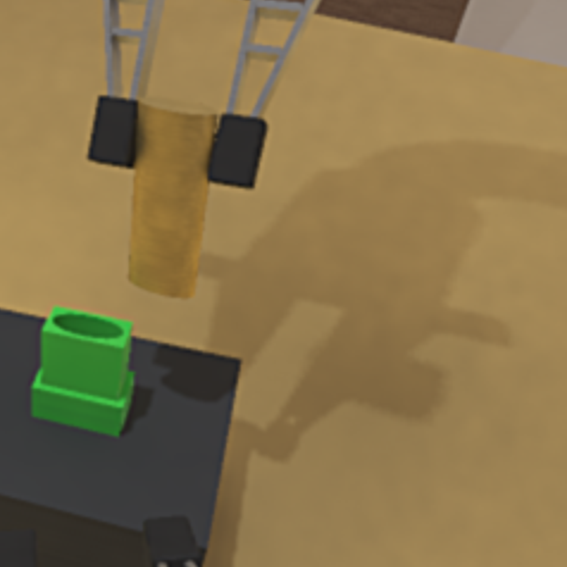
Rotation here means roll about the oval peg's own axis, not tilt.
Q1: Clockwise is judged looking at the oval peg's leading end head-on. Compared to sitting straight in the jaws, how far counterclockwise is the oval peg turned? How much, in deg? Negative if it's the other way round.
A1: 9
